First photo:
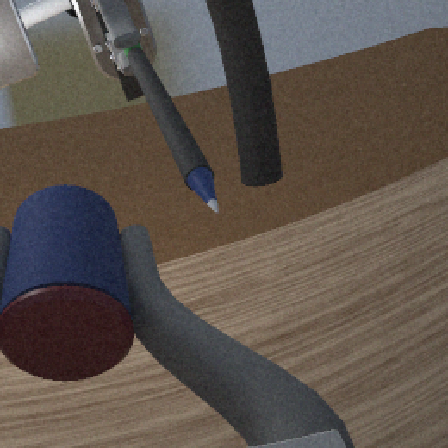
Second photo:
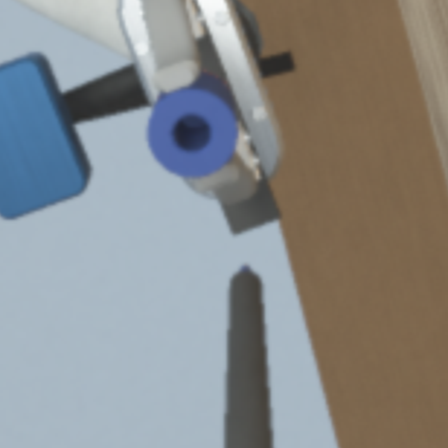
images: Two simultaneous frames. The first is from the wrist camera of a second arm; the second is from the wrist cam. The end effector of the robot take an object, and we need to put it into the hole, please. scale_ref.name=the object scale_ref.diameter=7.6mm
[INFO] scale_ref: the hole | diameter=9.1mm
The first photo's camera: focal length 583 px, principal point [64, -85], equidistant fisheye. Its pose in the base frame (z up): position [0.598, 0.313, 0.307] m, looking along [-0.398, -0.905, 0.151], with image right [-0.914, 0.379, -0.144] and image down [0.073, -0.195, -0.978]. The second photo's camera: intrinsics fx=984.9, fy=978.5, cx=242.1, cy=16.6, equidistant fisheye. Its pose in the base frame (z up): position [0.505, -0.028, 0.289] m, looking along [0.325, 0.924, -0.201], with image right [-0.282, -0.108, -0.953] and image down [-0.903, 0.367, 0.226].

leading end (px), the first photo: [217, 212]
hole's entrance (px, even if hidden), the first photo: [65, 227]
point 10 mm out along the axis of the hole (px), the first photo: [65, 204]
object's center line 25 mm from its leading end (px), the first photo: [192, 163]
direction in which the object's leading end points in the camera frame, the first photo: [0.03, 0.06, -1.00]
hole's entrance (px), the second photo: [192, 134]
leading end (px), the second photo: [245, 263]
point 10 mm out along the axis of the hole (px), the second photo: [191, 142]
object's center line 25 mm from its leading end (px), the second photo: [246, 297]
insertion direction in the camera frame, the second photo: [-0.03, -0.08, 1.00]
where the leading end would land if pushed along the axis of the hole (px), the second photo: [245, 257]
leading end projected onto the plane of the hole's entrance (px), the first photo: [222, 222]

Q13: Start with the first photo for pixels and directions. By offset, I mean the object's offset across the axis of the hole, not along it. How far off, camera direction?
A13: 8.5 mm too far from the camera.

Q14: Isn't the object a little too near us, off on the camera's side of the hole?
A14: No

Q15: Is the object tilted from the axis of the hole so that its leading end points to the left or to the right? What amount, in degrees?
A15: 2° right

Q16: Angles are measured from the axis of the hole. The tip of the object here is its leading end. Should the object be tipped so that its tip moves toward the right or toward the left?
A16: Its tip should move toward the left.

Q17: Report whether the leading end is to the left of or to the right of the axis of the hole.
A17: right

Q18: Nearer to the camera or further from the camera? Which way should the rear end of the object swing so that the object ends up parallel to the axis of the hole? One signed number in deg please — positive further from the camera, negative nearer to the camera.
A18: 1

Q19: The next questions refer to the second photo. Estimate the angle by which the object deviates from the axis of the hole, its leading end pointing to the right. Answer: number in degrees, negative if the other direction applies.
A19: 1

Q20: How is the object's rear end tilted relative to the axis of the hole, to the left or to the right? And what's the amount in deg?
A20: 1° left
